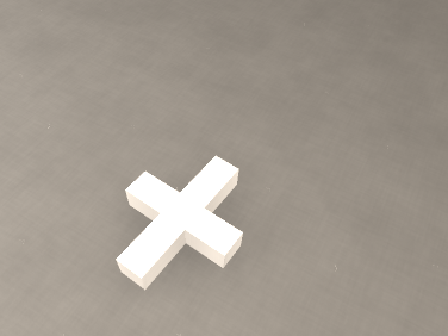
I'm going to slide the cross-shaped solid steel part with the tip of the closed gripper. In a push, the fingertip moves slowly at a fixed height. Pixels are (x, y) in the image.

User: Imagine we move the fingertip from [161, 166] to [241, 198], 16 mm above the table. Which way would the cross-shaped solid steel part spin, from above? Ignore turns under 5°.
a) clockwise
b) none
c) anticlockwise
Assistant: a
